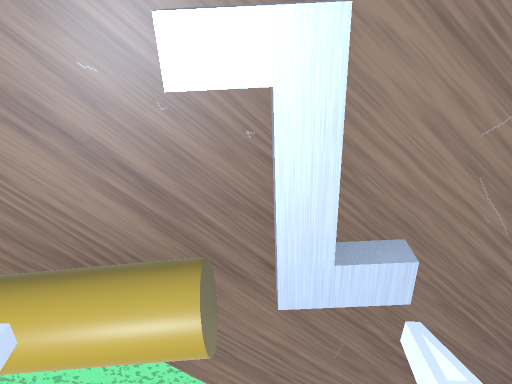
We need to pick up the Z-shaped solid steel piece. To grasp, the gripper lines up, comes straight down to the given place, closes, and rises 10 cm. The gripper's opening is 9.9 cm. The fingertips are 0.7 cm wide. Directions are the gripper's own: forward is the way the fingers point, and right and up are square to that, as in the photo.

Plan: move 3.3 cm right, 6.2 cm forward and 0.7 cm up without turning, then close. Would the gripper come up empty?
No.
